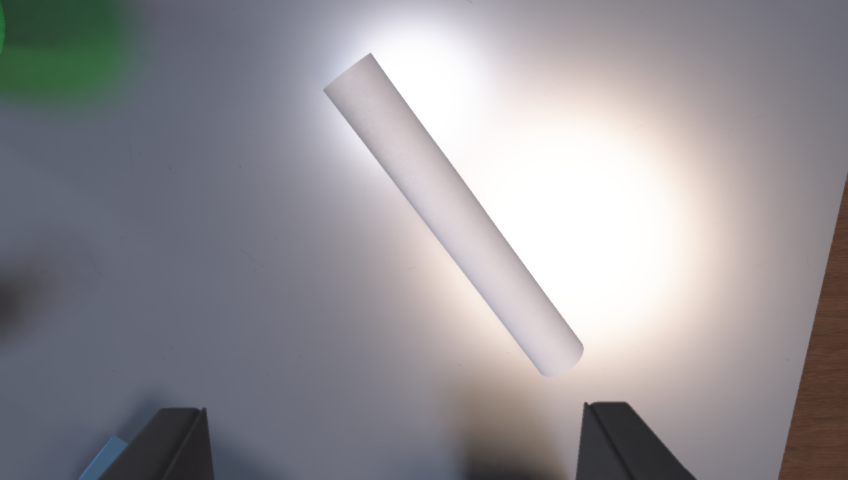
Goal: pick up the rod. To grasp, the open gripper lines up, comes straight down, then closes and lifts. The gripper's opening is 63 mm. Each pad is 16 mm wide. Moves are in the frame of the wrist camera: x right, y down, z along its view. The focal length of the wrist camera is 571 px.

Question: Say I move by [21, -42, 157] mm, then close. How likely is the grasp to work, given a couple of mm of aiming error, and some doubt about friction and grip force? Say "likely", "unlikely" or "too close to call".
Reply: too close to call

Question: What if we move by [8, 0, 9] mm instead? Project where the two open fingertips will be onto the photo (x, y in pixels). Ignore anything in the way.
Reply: [270, 431] and [606, 426]

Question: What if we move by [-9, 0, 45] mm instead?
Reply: [241, 382] and [493, 379]

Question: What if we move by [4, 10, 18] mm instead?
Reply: [265, 465] and [575, 460]

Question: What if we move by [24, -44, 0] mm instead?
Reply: [356, 185] and [719, 187]

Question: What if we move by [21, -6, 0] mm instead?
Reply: [336, 415] and [700, 409]

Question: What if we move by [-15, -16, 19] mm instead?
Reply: [173, 336] and [483, 333]
